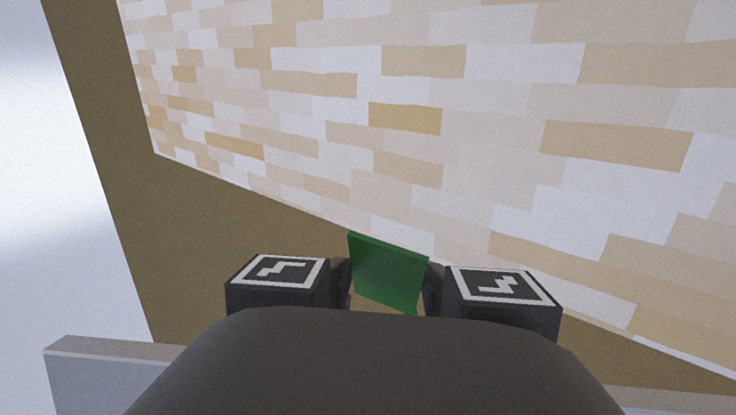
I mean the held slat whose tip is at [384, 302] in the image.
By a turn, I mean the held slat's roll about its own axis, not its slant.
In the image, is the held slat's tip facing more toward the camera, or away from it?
away

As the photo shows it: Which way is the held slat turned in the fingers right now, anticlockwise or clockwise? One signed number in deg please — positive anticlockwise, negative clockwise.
-18

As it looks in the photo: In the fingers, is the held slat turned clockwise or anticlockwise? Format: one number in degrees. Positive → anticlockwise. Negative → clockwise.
-18

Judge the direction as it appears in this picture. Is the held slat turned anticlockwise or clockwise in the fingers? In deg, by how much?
18 degrees clockwise

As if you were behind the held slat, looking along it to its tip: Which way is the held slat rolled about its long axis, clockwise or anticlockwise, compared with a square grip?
clockwise
